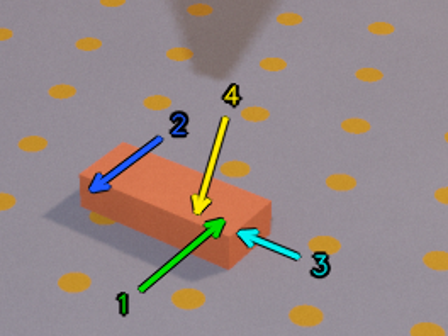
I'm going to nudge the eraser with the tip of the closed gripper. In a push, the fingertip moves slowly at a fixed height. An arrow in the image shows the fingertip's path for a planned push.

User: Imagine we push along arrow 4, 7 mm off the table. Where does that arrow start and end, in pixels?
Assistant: From (225, 118) to (197, 211)

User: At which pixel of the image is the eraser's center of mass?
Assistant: (174, 203)

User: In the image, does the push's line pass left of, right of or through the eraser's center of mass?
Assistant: Right of it

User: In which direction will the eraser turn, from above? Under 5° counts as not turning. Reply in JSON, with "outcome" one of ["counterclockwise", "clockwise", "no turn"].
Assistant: {"outcome": "clockwise"}
